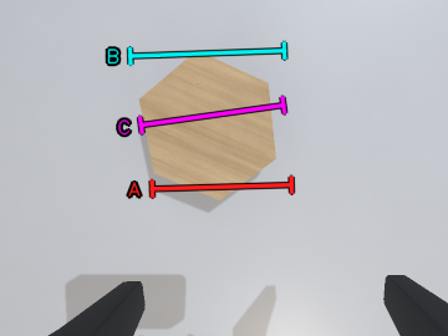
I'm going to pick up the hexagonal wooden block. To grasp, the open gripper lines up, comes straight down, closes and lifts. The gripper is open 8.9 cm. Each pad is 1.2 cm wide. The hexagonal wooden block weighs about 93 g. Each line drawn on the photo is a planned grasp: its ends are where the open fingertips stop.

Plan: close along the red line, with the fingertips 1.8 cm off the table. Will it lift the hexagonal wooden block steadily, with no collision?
No.
